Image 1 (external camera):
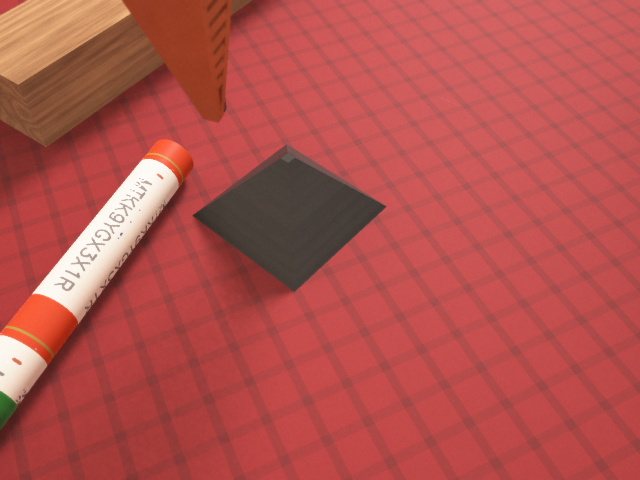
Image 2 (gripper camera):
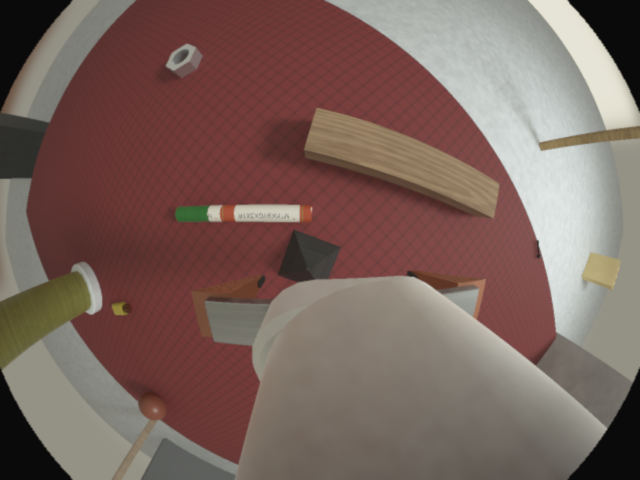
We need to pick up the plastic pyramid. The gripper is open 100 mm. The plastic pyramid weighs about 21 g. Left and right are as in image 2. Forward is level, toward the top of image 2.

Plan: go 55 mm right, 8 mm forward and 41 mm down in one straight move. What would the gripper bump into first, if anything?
Nothing
